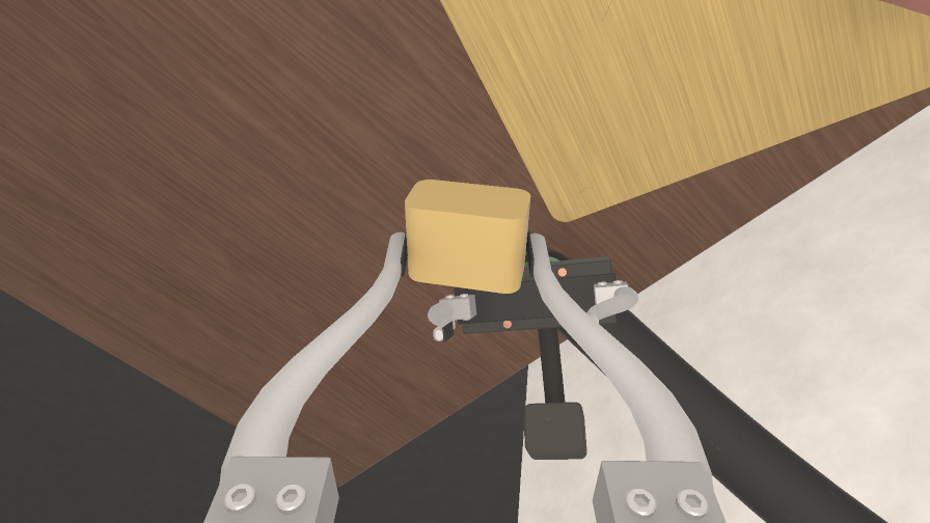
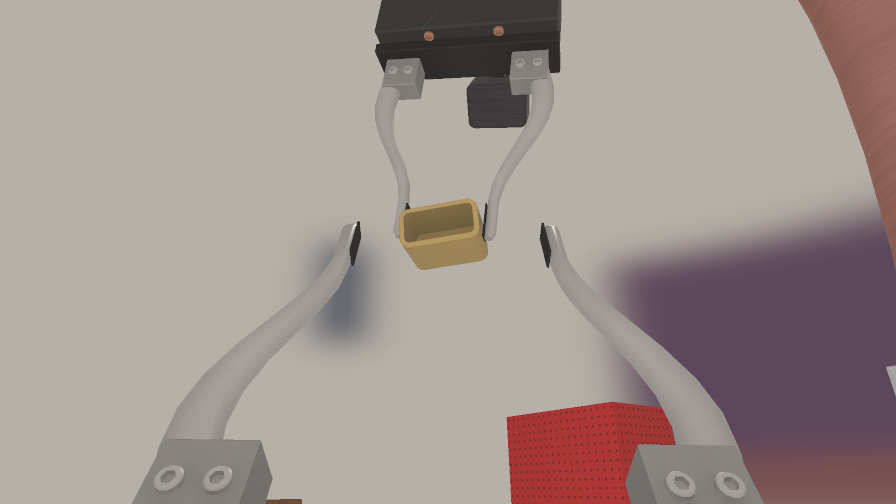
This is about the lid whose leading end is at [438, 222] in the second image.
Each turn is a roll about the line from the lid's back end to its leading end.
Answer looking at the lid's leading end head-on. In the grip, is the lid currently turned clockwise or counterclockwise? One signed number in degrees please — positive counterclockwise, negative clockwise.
+11.4
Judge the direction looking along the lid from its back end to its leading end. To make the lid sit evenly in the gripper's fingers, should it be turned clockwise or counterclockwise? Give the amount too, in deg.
counterclockwise, 11.4 deg
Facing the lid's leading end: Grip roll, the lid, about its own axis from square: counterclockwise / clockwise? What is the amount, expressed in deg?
counterclockwise, 11.4 deg
